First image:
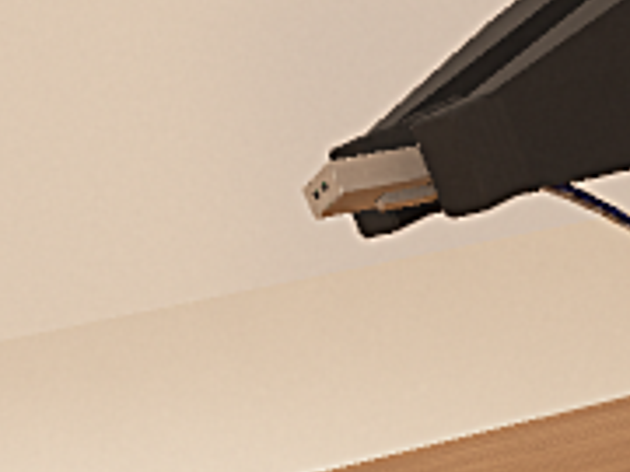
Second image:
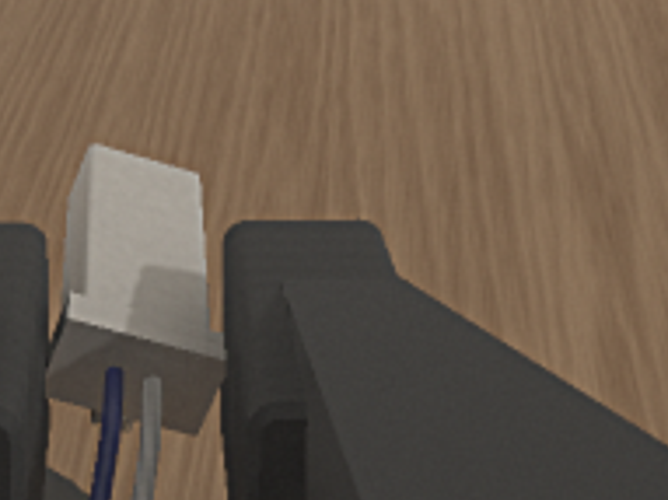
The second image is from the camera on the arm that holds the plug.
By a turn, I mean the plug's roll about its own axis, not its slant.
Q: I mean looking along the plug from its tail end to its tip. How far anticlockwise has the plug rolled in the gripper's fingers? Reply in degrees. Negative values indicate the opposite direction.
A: -19.3
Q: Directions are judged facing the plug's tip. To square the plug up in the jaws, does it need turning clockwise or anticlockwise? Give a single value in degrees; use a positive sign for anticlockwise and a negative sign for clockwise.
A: -19.3
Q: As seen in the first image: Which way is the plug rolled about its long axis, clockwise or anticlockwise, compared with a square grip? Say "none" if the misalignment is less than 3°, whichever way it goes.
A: anticlockwise
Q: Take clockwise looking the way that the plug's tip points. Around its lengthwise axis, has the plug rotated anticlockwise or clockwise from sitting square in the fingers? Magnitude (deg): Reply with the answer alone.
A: clockwise, 19.3°
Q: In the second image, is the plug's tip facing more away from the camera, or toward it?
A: away
